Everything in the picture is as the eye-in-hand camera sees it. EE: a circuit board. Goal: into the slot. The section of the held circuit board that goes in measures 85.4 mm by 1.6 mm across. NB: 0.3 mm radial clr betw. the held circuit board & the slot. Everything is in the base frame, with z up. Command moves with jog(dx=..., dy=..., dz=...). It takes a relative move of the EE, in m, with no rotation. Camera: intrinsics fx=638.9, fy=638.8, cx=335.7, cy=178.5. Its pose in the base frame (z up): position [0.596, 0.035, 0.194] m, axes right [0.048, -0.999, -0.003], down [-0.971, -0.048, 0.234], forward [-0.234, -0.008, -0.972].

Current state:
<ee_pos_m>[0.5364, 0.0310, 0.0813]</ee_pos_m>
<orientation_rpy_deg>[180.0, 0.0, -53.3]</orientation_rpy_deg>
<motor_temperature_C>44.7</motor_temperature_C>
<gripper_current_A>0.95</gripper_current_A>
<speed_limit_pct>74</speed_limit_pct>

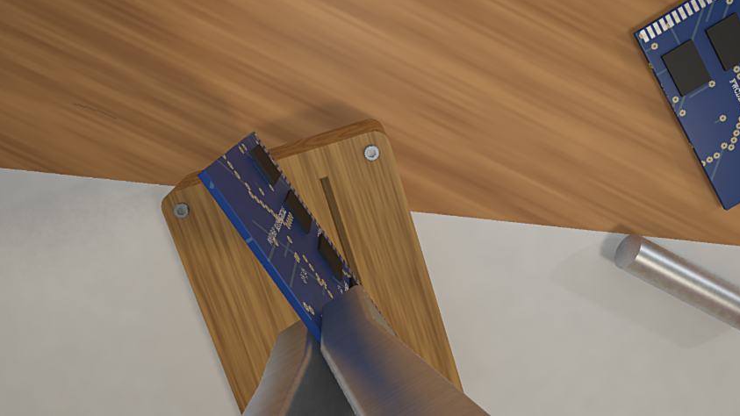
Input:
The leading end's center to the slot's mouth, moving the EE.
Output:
jog(dx=-0.0182, dy=-0.0088, dz=-0.0035)
